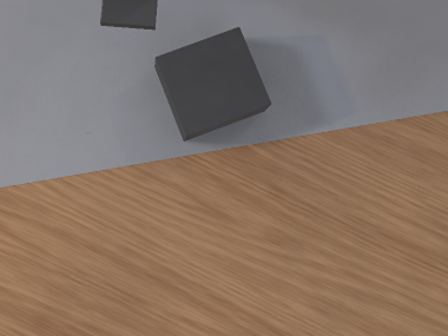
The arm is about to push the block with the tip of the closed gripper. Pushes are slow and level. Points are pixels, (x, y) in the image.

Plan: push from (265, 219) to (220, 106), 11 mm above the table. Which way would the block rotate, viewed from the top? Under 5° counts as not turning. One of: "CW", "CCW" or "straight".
straight

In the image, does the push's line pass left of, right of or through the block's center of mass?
Through it
